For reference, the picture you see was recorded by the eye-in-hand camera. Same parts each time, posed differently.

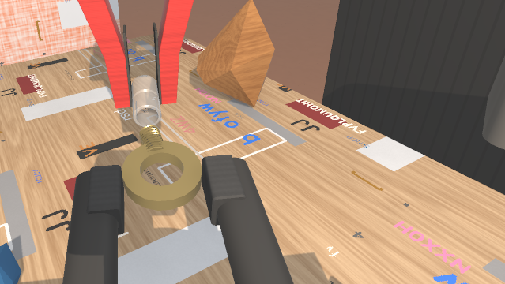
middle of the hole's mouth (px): (147, 116)
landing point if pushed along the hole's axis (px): (147, 116)

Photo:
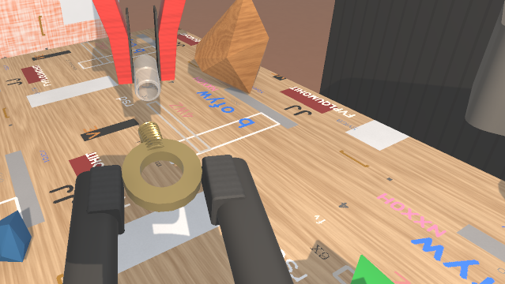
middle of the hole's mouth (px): (147, 91)
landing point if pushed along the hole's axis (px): (144, 88)

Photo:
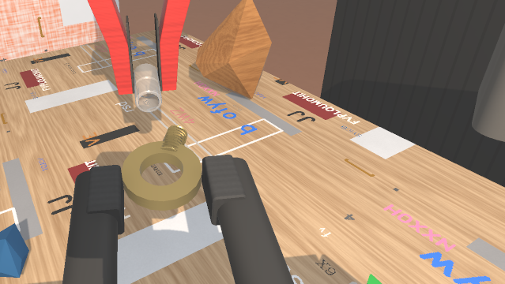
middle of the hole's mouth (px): (148, 102)
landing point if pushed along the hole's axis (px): (171, 99)

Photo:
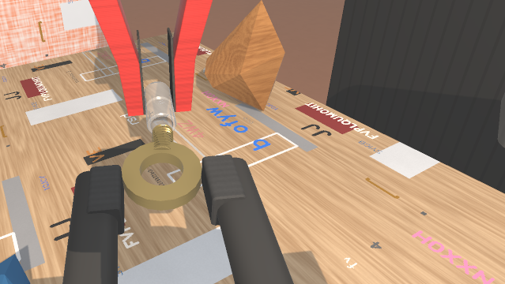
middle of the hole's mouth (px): (161, 125)
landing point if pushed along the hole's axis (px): (161, 125)

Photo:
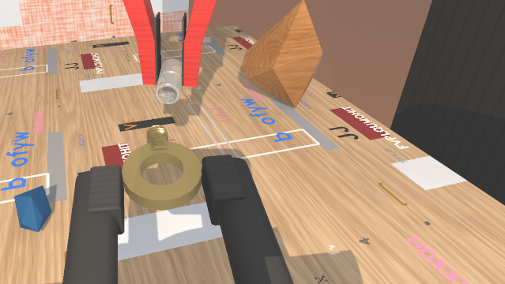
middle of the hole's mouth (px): (167, 94)
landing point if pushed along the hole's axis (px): (166, 86)

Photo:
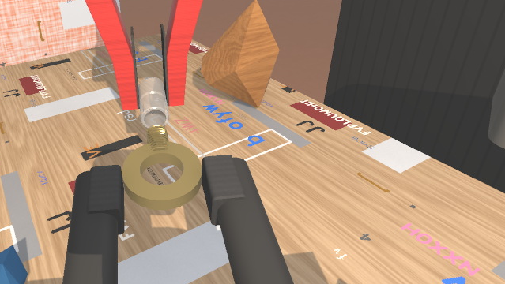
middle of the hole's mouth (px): (155, 118)
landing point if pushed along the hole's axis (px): (155, 118)

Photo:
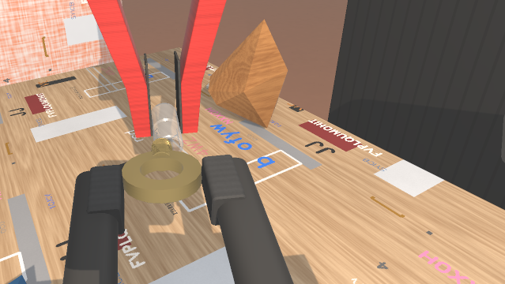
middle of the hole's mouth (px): (169, 147)
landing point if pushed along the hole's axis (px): (161, 144)

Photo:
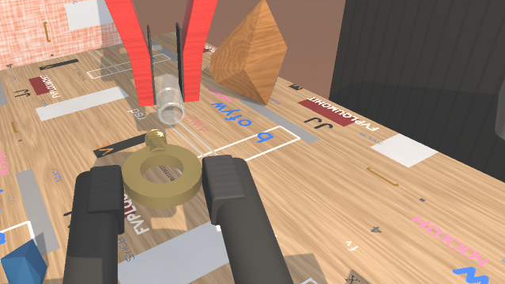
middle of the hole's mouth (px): (171, 114)
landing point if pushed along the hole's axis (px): (152, 116)
